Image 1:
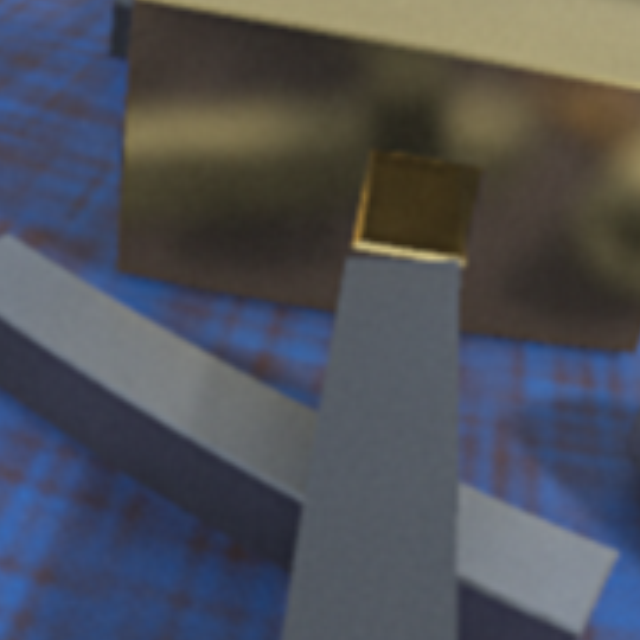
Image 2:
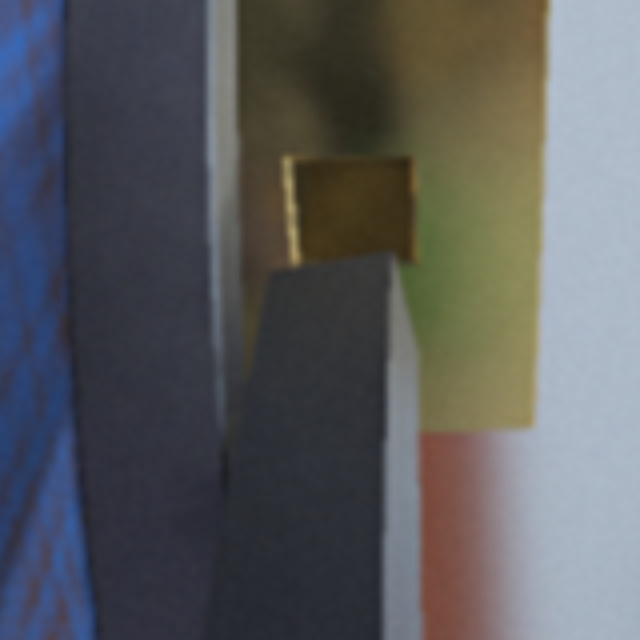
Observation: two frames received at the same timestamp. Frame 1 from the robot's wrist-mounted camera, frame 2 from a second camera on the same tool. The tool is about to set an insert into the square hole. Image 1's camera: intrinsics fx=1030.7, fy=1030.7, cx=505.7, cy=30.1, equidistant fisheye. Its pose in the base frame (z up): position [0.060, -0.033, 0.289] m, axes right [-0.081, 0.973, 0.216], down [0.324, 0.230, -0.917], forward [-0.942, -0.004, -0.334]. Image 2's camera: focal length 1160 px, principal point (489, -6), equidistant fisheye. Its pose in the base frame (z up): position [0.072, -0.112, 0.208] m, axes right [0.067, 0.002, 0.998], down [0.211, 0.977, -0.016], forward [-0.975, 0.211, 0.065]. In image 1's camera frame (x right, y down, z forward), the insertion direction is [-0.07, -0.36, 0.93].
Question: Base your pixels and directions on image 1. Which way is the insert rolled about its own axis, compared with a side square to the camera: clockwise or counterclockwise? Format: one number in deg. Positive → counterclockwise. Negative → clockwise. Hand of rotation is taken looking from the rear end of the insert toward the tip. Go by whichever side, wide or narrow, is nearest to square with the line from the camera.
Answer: +5
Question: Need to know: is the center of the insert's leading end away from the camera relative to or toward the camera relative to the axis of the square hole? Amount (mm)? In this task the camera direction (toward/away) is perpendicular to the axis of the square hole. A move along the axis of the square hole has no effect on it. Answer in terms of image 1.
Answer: Toward, 0.3 mm
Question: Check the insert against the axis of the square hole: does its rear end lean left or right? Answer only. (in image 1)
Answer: Left
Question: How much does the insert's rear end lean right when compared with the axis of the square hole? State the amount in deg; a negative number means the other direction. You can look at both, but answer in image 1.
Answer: -2
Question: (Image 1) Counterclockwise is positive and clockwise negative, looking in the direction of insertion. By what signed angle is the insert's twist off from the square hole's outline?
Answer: +10°
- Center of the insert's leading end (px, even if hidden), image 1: (403, 300)
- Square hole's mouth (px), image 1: (419, 208)
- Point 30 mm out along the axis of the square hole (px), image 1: (418, 310)
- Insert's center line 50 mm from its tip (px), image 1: (382, 556)
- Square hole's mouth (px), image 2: (353, 214)
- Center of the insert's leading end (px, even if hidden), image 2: (345, 308)
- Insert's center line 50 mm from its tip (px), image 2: (322, 585)
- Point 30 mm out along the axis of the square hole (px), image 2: (345, 330)
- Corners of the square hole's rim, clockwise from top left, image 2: (289, 162), (412, 160), (414, 262), (297, 264)
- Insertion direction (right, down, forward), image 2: [-0.07, -0.36, 0.93]
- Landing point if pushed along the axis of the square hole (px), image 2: (352, 202)
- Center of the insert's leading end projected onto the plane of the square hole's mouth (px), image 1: (407, 206)
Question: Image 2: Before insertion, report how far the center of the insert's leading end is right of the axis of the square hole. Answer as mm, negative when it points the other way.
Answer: -0.3
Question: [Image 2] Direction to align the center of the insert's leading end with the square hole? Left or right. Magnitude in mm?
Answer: Right, 0.3 mm
